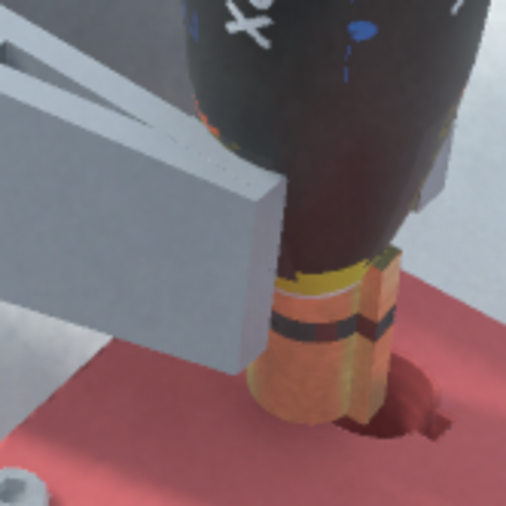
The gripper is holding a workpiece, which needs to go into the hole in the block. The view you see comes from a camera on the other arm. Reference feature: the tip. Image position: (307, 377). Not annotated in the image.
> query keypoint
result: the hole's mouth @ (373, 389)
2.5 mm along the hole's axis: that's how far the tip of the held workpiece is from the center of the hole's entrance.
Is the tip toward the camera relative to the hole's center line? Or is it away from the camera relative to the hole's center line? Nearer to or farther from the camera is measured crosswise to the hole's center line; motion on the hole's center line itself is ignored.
toward

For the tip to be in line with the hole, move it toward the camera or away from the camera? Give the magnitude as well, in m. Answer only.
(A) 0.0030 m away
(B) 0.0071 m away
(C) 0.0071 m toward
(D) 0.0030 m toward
A

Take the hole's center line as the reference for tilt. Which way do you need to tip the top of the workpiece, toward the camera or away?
away

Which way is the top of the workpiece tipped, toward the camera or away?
toward

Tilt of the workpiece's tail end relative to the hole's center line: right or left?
left

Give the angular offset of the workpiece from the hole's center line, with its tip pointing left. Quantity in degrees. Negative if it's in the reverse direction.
-5

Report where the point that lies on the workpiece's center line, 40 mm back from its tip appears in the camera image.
(333, 51)

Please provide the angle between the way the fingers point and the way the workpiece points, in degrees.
93°

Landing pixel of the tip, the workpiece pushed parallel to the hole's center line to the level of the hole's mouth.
(302, 398)
